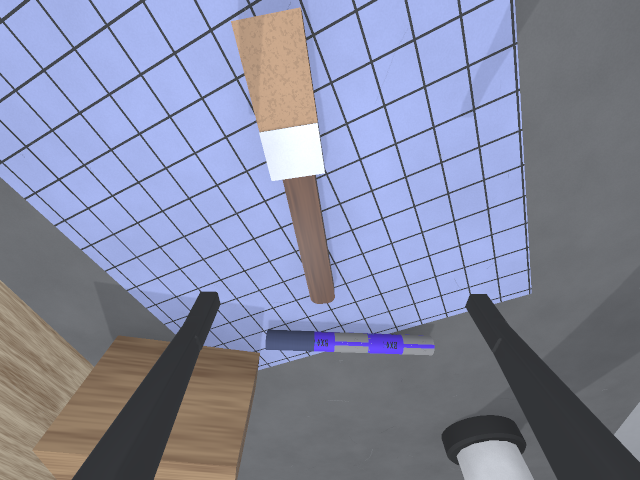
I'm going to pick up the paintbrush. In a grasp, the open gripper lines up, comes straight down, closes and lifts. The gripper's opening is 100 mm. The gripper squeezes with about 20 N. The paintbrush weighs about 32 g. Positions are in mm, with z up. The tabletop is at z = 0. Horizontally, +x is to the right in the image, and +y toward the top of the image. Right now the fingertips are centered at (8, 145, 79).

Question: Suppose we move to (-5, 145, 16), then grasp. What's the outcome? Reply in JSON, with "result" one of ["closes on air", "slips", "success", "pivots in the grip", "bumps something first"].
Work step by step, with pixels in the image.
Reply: Open fingertips: (231, 222) and (399, 224)
Their height above the table: 16 mm
Way in: clear.
Between the pads: nothing. They close 4 mm short of it.
Answer: {"result": "closes on air"}
